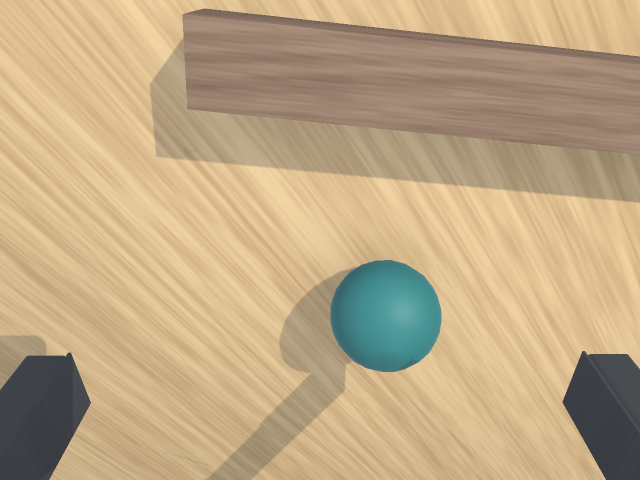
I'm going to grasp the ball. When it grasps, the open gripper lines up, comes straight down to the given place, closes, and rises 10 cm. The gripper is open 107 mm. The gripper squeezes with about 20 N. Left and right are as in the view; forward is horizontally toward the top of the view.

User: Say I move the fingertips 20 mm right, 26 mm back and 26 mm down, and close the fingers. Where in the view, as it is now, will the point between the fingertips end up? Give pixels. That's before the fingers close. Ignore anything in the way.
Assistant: (392, 373)

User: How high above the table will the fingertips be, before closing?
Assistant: 43 mm

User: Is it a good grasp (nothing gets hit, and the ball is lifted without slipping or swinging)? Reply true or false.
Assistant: false

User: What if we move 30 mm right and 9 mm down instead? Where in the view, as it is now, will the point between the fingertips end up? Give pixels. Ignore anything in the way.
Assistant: (453, 347)

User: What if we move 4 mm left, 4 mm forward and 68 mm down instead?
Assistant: (311, 215)

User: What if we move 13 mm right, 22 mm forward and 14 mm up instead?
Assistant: (407, 352)

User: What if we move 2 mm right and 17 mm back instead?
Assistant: (334, 428)

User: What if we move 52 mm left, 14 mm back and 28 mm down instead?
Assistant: (143, 335)

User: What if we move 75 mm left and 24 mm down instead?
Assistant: (40, 307)

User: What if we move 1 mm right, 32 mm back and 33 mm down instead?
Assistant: (328, 367)
